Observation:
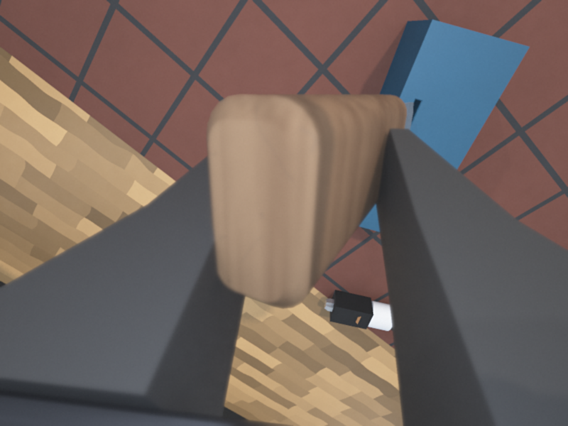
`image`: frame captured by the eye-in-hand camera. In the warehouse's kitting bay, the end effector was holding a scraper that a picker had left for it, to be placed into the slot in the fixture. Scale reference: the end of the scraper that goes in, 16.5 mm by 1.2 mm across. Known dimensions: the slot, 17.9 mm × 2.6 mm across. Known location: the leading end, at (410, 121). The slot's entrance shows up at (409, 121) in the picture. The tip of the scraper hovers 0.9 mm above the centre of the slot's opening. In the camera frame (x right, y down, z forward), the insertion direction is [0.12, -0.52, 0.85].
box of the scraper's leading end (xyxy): [408, 112, 413, 131]
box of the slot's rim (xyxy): [397, 99, 421, 141]
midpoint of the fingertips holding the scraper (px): (321, 163)
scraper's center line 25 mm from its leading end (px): (402, 127)
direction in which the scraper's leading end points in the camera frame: [0.47, -0.32, 0.82]
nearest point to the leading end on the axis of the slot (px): (409, 121)
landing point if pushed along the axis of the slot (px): (410, 121)
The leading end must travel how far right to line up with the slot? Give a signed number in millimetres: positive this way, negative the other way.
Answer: -0.5
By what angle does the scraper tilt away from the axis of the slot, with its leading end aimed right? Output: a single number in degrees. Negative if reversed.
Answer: 21
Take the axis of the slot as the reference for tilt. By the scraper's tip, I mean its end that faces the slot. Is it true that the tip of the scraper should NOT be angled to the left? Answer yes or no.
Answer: no
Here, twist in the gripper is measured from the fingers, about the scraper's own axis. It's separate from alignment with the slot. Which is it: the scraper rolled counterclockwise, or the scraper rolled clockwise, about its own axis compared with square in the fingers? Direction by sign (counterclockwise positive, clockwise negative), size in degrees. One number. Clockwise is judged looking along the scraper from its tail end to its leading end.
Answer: -2
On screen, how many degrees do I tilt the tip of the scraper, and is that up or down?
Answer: 9°, up
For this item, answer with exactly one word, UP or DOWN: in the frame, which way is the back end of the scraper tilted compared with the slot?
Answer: UP
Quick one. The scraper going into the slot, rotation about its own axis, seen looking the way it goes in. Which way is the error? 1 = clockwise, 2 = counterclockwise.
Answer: 2
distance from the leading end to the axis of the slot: 0.5 mm
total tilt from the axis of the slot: 23 deg
